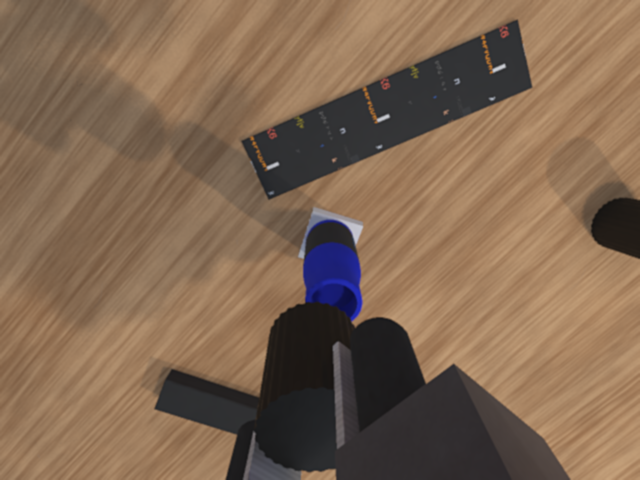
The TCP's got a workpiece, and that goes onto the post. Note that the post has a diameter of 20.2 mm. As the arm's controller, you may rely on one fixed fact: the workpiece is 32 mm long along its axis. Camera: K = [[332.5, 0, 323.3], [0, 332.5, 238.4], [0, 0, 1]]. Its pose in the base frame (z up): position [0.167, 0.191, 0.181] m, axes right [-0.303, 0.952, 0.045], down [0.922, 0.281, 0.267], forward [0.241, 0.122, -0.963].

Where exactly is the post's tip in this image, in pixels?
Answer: (333,304)
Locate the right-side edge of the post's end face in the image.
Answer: (361,303)
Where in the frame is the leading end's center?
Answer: (312,338)
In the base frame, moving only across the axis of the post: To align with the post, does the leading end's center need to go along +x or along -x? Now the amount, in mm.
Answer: -x, 4.5 mm
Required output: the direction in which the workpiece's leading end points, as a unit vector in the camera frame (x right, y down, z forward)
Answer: [-0.05, -0.39, 0.92]
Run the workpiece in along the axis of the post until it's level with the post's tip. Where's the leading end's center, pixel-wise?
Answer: (314,310)
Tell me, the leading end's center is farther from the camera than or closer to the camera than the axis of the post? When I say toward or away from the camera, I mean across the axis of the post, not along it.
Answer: Farther
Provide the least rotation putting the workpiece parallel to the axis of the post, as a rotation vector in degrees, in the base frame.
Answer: [2, 0, 0]
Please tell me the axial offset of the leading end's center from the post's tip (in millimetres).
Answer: 14.9 mm
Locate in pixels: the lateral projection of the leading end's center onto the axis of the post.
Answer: (335,331)
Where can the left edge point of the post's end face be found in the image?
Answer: (305,304)
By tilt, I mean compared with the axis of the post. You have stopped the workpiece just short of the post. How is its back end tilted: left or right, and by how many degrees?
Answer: Right, 2°
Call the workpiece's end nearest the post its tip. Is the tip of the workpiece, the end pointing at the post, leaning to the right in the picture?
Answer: No
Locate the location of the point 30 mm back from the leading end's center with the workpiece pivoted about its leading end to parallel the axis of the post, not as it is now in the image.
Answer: (309,425)
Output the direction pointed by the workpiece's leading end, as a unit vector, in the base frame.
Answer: [-0.12, -0.04, -0.99]
